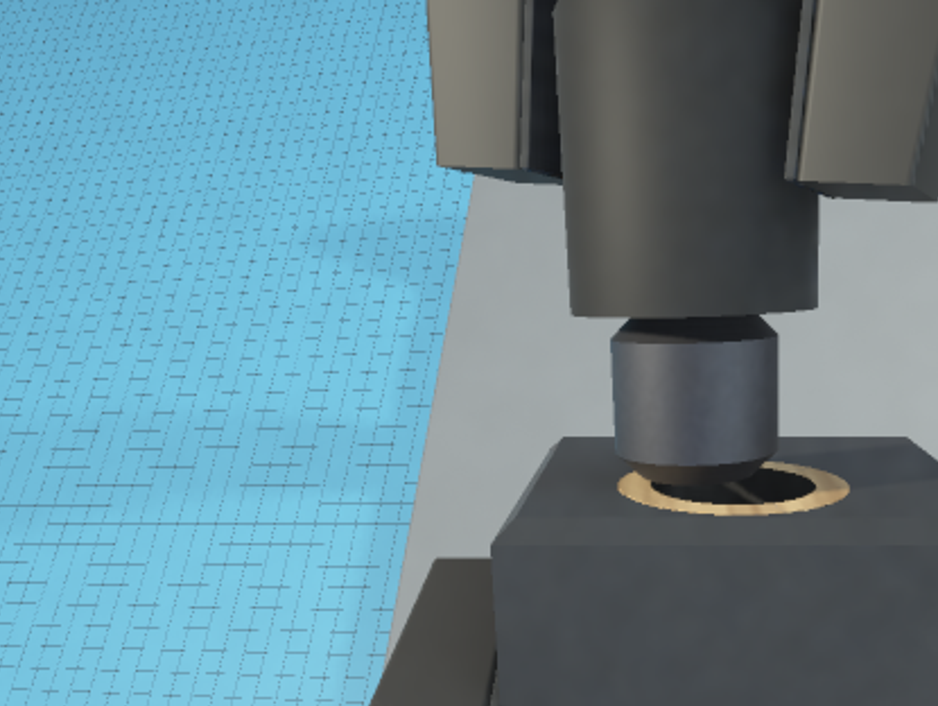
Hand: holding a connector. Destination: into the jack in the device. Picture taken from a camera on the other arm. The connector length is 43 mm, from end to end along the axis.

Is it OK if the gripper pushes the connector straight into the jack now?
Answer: Not yet. Shift the connector 3 mm right. Then guide it straight in.
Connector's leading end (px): (697, 472)
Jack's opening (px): (732, 484)
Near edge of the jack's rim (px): (734, 505)
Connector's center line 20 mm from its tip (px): (692, 236)
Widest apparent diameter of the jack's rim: 166 px
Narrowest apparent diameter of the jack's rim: 39 px
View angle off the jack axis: 76 deg
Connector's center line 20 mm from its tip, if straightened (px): (699, 235)
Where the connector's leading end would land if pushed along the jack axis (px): (697, 484)
